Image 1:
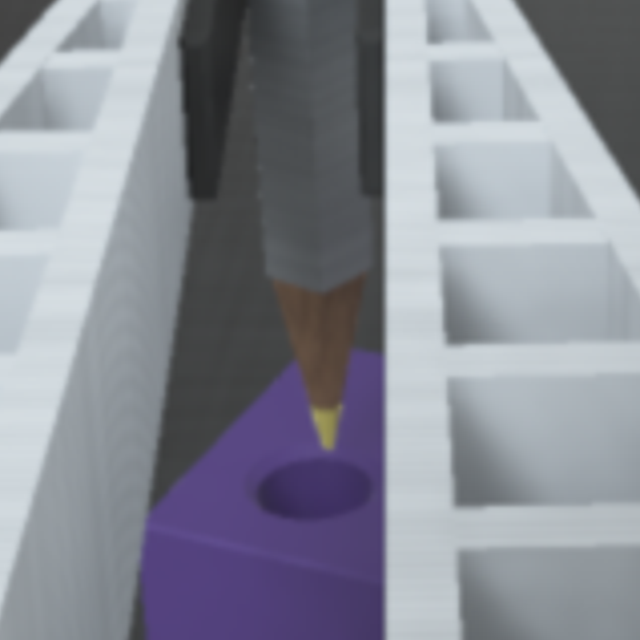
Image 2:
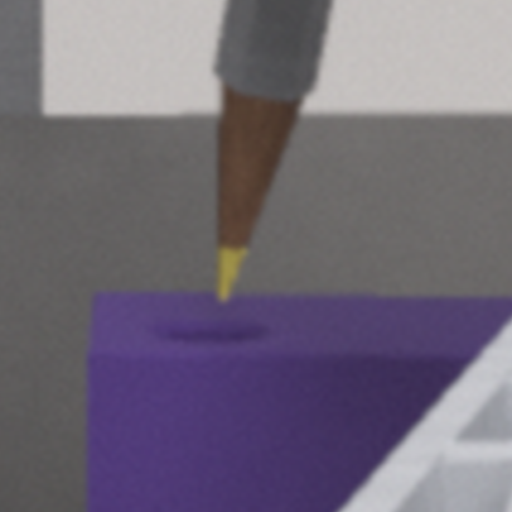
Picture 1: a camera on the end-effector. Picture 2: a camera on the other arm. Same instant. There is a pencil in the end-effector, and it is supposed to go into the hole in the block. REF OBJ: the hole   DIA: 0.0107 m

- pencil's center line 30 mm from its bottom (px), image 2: [274, 30]
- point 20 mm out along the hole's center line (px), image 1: [300, 283]
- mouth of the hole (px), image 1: [313, 479]
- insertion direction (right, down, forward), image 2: [-0.06, 0.98, 0.18]
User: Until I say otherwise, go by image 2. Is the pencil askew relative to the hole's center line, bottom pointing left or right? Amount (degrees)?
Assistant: left, 9 deg
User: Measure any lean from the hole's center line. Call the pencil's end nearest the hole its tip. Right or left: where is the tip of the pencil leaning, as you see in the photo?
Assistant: left
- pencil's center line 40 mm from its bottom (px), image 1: [309, 108]
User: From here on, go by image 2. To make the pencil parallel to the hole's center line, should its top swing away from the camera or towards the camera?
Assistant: away
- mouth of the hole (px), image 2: [208, 330]
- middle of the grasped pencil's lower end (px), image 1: [328, 444]
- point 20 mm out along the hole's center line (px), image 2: [212, 140]
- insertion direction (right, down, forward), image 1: [0.05, 0.94, 0.33]
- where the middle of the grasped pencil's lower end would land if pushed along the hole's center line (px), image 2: [221, 329]
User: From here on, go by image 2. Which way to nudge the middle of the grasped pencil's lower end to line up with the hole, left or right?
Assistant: left
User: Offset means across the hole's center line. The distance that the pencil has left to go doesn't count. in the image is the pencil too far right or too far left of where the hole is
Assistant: too far right
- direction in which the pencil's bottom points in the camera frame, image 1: [0.03, 0.80, 0.60]
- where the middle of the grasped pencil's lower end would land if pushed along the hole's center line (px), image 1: [330, 477]
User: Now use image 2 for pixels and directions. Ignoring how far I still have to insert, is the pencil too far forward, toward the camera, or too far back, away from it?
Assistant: It's too far back.
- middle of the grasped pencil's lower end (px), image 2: [221, 297]
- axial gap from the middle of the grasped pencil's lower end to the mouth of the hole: 3.4 mm
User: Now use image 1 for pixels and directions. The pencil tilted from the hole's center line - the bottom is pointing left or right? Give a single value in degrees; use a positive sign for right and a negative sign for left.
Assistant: 0
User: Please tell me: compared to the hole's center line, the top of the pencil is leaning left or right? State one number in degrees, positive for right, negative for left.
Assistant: 0
